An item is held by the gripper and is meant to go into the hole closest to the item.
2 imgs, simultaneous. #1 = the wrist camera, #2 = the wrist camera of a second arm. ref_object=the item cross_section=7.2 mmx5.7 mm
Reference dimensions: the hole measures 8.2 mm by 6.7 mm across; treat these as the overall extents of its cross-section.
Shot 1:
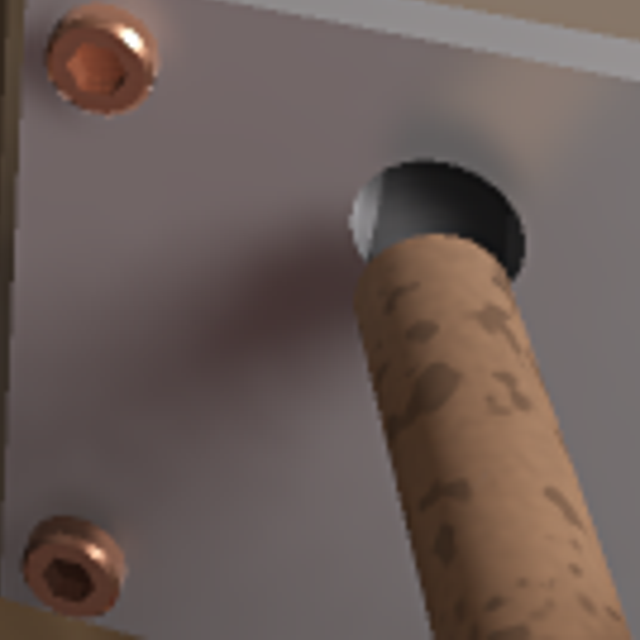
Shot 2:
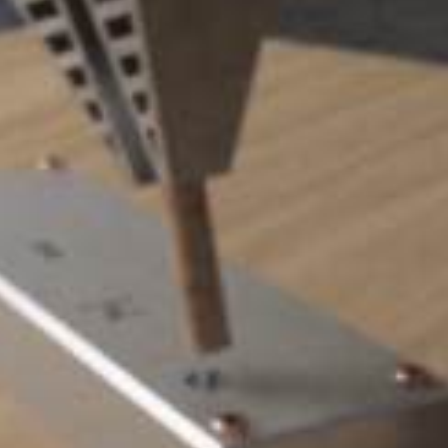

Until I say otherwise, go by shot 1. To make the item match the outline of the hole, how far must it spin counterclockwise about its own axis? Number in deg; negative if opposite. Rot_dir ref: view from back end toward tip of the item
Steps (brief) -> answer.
Across its tip, its midline runs from [353, 296] to [509, 299]
Matched to the hole, that would run from [353, 294] to [509, 301]
So it's rolled about 1° counterclockwise
Answer: -1
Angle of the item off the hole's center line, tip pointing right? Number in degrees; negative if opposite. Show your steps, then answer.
Tip at [431, 297]
10 mm back along its center line: [477, 456]
If it were straight, that would be at [406, 446]
The difference has a component of 72.3 px right
At about 24.98 px/mm, that's 72.3 / 24.98 = 2.9 mm
Its back end leans asin(2.9 / 10) = 17° that way, so its tip points left
Answer: -17
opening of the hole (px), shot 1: [437, 234]
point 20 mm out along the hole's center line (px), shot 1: [386, 535]
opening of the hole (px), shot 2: [211, 379]
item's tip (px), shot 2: [210, 349]
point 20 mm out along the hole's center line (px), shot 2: [210, 256]
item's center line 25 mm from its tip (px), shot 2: [184, 187]
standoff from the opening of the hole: 4.8 mm
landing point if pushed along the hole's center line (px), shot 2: [211, 378]
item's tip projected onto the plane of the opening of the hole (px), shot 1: [441, 235]
